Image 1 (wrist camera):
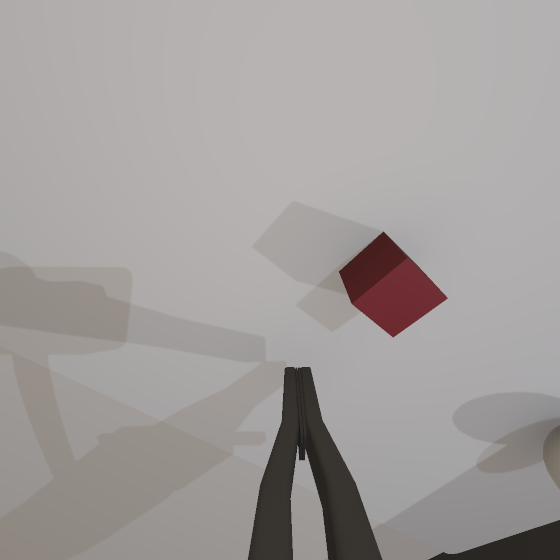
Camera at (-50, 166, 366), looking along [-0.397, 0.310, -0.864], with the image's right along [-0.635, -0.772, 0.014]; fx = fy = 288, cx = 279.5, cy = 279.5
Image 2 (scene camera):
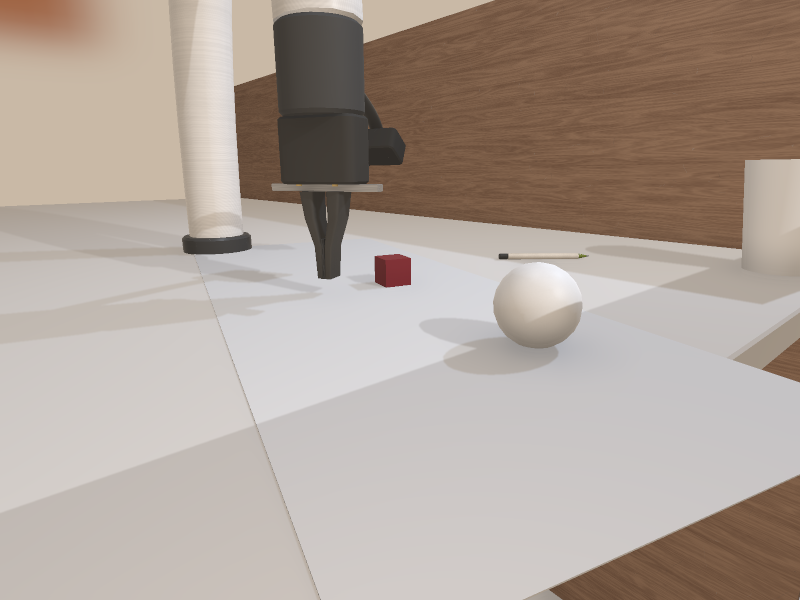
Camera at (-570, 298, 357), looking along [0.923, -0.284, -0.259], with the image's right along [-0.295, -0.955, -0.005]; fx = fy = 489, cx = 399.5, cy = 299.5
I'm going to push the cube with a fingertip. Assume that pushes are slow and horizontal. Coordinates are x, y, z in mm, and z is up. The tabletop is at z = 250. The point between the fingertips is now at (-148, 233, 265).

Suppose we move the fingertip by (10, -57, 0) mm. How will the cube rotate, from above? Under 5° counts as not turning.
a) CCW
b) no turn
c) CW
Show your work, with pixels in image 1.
The push goes from (297, 379) to (386, 309).
In image 1, it goes mostly right.
The center of mass is at (388, 283).
The push's line passes below the center of mass.
Pushing right, below the center of mass, turns it counterclockwise.
Answer: a
